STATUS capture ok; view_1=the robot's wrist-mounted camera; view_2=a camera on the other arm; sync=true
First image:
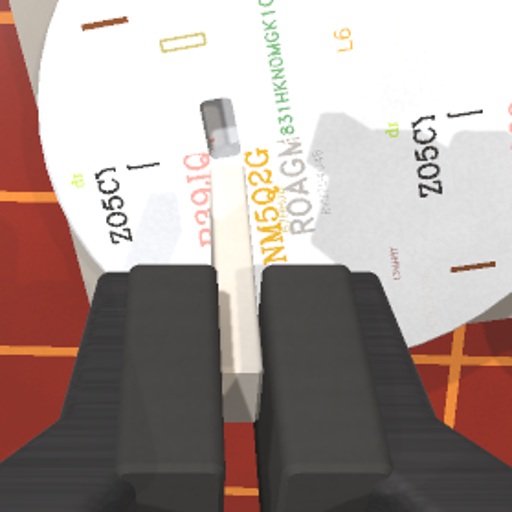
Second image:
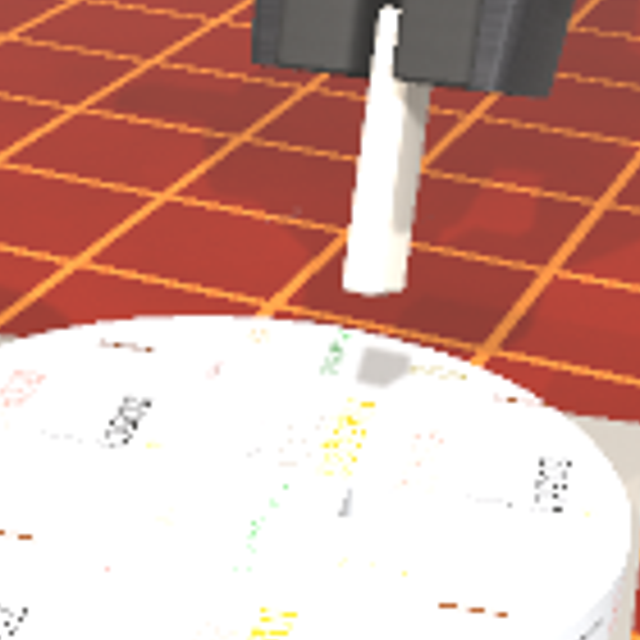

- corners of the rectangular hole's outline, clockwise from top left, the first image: (198, 101), (231, 96), (241, 154), (210, 159)
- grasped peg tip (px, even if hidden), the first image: (226, 190)
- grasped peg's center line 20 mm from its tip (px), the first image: (234, 311)
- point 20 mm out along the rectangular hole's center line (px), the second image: (380, 345)
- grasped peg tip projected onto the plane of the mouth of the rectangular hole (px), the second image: (354, 501)

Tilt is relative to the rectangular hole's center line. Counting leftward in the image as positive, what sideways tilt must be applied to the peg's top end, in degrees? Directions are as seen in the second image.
3°

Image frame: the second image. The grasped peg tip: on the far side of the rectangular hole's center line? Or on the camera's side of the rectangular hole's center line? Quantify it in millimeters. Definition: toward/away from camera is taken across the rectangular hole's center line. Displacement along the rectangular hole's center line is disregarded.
1 mm to the camera's side
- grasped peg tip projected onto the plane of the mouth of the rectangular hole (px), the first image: (227, 123)

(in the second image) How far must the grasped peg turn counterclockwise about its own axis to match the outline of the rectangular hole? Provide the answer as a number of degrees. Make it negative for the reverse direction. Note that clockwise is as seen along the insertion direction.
12

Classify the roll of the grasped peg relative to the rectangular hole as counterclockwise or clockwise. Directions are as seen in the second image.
clockwise

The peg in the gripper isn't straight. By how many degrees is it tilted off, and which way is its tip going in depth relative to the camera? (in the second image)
18°, tip toward the camera

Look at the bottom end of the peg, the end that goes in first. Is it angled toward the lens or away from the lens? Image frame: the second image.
toward
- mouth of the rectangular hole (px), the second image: (366, 500)
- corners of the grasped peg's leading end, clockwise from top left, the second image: (345, 290), (370, 287), (399, 292), (375, 295)
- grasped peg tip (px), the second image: (372, 291)
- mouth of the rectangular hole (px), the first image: (220, 128)
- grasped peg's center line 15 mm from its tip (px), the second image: (391, 157)
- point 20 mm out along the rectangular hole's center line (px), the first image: (218, 176)

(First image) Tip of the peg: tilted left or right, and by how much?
Left by 3°

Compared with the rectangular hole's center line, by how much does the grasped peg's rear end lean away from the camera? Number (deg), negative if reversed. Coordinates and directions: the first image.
18
